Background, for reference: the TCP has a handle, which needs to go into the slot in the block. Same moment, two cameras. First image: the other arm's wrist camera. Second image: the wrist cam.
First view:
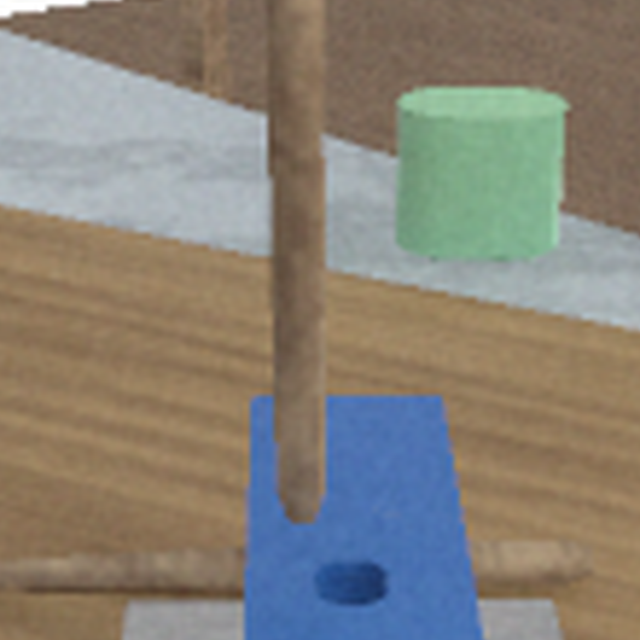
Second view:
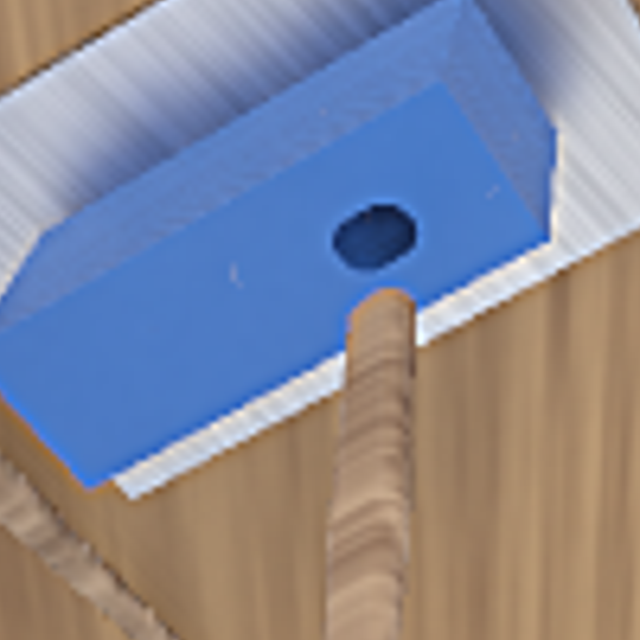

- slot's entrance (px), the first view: (351, 582)
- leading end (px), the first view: (301, 512)
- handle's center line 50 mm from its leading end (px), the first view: (295, 65)
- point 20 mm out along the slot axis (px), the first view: (354, 415)
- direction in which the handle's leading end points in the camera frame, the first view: [0.03, 0.81, 0.59]
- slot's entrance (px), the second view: (375, 238)
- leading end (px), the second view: (383, 302)
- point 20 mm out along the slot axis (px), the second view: (356, 303)
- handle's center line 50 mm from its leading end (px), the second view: (371, 489)
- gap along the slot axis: 7.8 mm
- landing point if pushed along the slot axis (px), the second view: (389, 277)
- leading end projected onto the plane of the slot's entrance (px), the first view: (301, 576)
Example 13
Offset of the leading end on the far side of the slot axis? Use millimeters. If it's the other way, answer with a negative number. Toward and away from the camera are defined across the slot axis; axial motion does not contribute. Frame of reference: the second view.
5.0
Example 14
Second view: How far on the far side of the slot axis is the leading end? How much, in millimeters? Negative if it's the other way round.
5.0
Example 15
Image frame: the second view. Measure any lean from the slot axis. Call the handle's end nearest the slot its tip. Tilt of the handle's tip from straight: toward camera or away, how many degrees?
Away, 3°
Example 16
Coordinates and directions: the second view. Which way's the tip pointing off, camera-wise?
Away from the camera.
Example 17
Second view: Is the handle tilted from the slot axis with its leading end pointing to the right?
no
